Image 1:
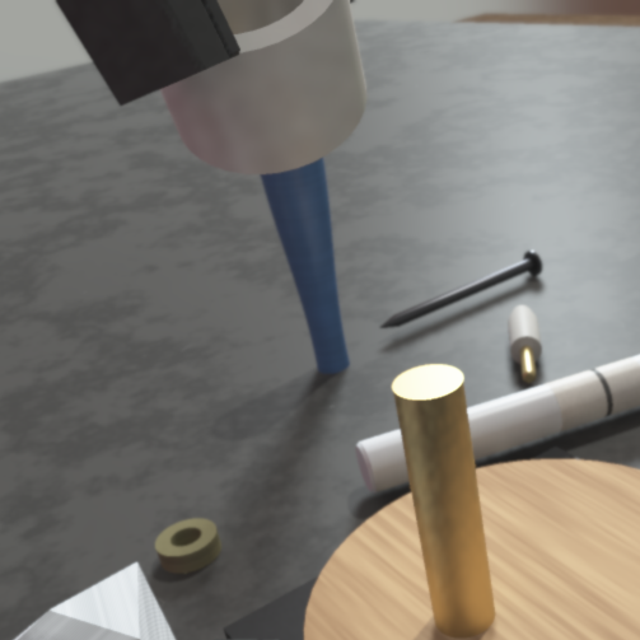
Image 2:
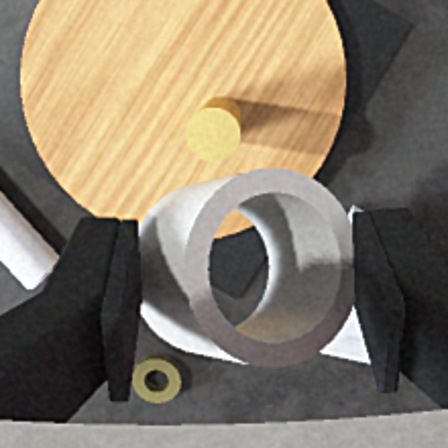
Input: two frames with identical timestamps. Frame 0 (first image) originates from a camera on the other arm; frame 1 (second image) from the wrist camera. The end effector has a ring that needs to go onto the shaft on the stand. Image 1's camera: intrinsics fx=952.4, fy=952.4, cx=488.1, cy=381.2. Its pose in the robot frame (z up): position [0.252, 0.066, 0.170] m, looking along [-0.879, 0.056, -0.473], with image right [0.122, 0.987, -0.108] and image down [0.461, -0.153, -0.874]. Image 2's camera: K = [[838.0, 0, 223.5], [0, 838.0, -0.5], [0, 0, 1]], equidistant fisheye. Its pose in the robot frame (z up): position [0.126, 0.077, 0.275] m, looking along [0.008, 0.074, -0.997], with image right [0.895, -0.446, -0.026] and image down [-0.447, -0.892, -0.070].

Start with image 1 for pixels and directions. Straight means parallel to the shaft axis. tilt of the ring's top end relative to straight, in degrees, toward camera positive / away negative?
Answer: +31°
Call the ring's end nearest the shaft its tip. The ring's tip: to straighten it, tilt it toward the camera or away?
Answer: Toward, by 31°.
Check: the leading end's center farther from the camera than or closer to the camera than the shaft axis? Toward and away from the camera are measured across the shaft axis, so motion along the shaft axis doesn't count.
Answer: farther
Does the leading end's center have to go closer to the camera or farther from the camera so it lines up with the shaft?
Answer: closer
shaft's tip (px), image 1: (427, 381)
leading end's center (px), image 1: (272, 104)
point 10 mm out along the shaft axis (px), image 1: (419, 327)
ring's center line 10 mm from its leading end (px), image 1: (254, 49)
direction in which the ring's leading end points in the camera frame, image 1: [0.04, 0.51, 0.86]
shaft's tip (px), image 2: (213, 134)
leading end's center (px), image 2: (211, 267)
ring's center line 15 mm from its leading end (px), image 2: (256, 267)
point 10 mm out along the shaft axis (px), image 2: (211, 139)
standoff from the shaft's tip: 0.0462 m
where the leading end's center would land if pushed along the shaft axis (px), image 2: (220, 215)
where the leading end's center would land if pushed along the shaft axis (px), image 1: (330, 379)
